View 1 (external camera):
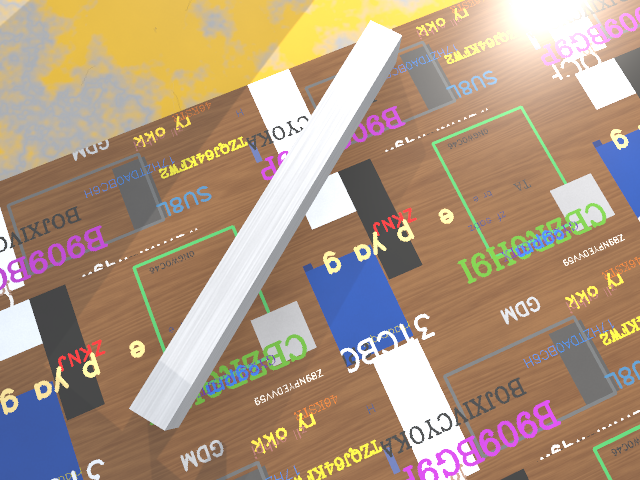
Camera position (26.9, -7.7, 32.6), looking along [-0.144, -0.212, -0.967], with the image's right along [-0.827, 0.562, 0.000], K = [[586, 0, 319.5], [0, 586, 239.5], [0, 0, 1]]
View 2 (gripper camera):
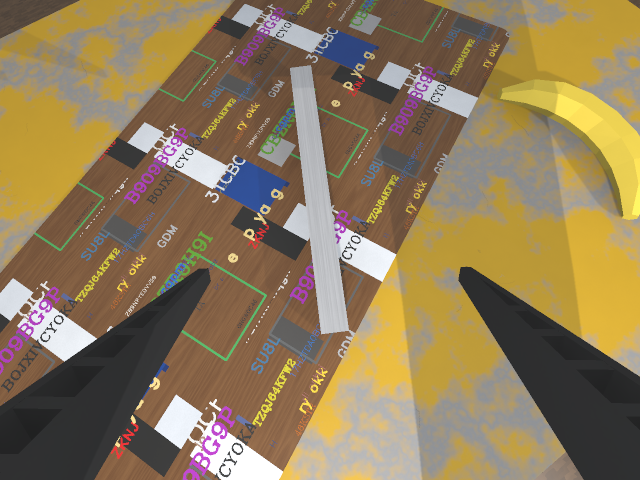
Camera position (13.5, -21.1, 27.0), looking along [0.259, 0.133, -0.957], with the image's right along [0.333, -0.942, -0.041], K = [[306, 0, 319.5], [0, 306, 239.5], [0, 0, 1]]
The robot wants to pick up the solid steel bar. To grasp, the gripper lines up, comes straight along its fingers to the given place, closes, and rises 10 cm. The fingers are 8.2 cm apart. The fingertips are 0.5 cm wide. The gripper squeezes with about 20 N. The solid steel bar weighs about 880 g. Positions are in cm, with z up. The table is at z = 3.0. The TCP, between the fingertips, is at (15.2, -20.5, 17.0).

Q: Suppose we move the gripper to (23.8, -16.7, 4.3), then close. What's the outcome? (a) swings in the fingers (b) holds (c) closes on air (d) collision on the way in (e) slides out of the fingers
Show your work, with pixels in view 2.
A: Open fingertips: (272, 190) and (373, 188)
Their height above the table: 1.3 cm
Way in: clear.
The fingers overlap it by 1.9 cm from their tips.
Width at the pads: 2.1 cm
Once gripped, the pads press on it about 10° from head-on.
Weight: about 880 g
Center of mass: (316, 188)
The pads can hold that.
Answer: b

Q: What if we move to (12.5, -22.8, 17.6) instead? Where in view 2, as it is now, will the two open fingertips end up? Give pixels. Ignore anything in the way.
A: (232, 386) and (529, 389)

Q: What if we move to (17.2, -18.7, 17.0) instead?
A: (188, 208) and (420, 204)

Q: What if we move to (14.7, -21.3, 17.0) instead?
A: (224, 299) and (481, 299)

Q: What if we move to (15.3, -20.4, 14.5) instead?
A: (232, 284) and (433, 283)
